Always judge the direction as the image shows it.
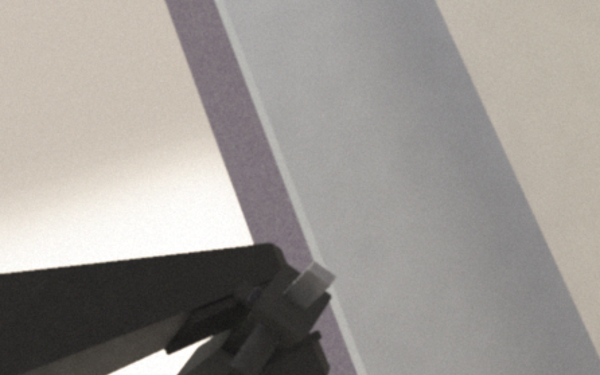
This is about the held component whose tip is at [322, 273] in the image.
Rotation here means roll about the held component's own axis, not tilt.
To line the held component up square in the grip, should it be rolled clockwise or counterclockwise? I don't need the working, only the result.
Clockwise
